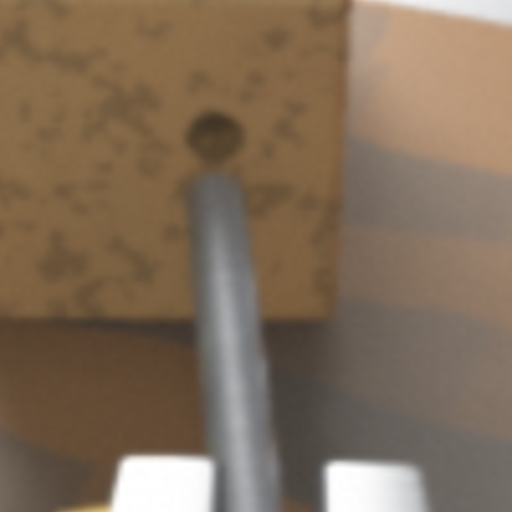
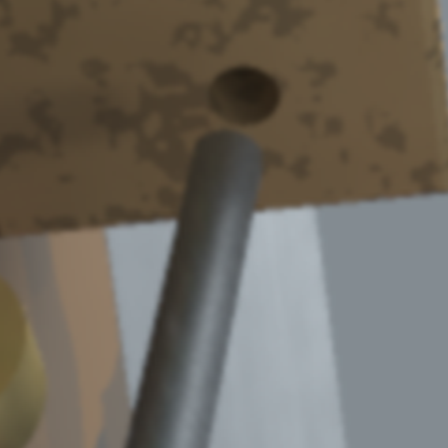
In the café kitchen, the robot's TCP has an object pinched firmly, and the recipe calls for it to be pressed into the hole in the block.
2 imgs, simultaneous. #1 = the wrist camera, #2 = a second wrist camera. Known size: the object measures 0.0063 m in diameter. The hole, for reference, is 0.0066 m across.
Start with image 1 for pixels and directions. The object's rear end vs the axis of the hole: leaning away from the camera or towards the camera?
away

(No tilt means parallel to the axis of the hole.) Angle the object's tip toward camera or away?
away

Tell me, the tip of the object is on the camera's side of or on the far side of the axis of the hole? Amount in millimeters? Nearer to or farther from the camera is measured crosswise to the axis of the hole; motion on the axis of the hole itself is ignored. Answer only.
far side, 1.2 mm

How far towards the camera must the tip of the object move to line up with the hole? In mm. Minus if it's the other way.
+1.2

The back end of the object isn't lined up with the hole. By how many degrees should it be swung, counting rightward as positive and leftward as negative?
-5.2°
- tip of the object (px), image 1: (214, 196)
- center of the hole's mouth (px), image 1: (215, 138)
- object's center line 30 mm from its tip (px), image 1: (238, 423)
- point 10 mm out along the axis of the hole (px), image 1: (214, 192)
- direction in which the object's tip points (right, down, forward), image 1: [-0.12, -0.59, 0.80]
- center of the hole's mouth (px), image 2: (243, 96)
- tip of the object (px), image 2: (228, 156)
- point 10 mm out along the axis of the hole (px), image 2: (241, 162)
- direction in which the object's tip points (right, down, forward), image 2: [0.14, -0.57, 0.81]
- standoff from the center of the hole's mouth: 9.0 mm
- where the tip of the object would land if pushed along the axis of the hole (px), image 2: (230, 97)
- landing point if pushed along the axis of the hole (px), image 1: (215, 147)

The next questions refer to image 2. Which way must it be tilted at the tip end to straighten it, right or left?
left

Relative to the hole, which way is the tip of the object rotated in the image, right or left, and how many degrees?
Right, 6.6 degrees
